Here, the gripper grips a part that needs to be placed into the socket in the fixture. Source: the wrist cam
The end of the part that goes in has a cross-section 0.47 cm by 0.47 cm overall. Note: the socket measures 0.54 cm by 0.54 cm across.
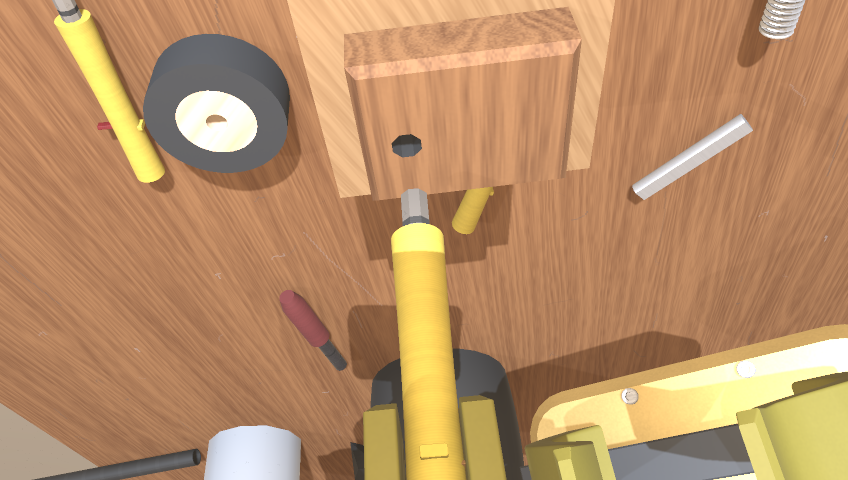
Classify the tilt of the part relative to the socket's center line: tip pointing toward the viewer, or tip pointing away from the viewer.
Toward
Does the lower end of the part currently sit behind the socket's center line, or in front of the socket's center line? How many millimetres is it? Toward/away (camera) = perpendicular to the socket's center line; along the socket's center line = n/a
5.6 mm behind
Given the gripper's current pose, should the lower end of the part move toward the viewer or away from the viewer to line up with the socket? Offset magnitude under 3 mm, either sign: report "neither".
Toward
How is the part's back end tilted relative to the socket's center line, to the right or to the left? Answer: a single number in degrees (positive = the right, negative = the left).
-0.9
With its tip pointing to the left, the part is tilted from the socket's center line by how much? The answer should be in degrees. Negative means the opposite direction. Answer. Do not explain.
-0.9
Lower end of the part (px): (413, 196)
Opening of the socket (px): (406, 146)
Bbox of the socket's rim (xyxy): [391, 134, 421, 157]
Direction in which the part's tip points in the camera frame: [-0.07, -0.81, 0.58]
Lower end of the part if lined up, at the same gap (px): (409, 174)
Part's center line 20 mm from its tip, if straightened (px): (422, 285)
